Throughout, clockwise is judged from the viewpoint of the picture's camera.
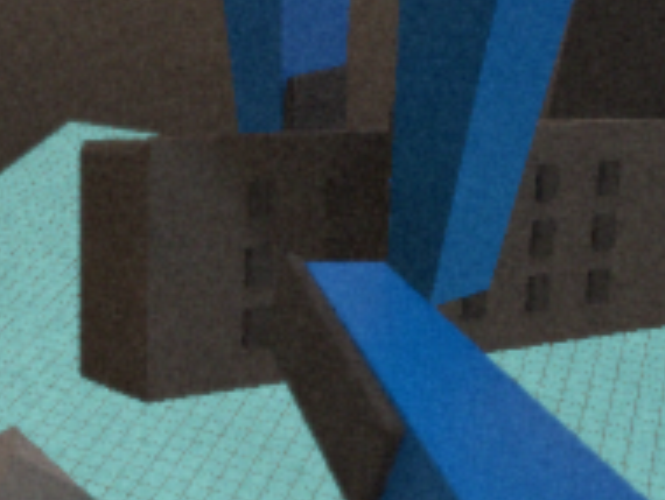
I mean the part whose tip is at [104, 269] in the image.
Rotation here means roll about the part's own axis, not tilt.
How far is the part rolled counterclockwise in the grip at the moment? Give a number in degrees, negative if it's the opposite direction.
10.3
